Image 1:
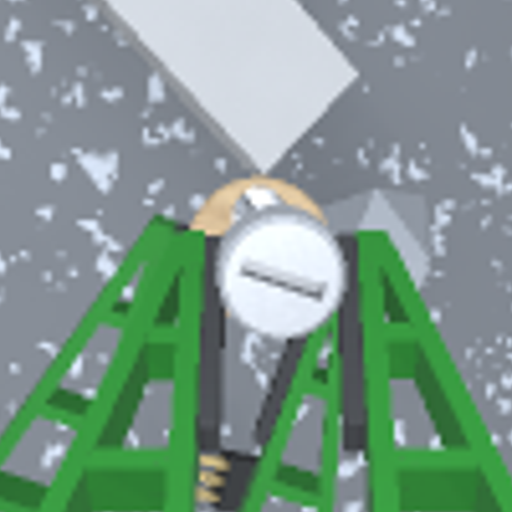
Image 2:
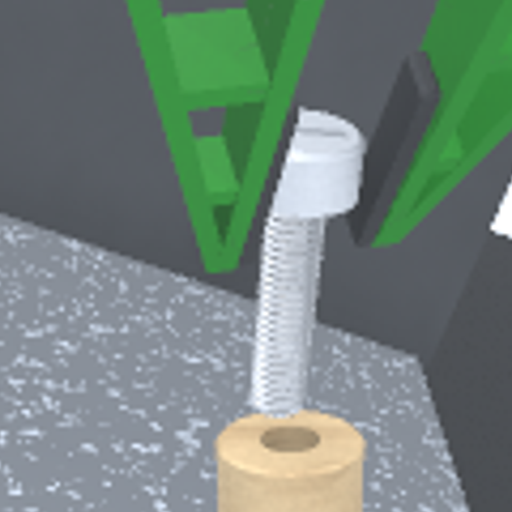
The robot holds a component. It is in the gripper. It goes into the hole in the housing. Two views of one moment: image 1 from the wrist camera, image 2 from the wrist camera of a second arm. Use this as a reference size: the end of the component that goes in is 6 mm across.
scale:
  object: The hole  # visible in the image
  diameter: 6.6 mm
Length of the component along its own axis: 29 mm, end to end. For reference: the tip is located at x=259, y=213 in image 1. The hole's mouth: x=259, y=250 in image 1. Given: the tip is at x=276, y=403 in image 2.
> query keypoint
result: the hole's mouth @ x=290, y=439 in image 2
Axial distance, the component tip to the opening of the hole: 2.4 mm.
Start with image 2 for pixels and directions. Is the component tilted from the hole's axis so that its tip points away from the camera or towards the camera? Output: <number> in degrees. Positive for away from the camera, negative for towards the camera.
9
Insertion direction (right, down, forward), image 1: [-0.03, -0.08, 1.00]
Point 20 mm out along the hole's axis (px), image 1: x=266, y=259
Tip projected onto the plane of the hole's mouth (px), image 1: x=258, y=212
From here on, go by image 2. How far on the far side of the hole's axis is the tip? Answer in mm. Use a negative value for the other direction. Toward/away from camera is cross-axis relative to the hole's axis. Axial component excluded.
3.9
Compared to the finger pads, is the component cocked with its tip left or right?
Left
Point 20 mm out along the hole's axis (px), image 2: x=290, y=252
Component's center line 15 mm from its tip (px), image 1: x=270, y=243
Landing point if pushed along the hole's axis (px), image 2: x=276, y=423
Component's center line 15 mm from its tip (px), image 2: x=289, y=275
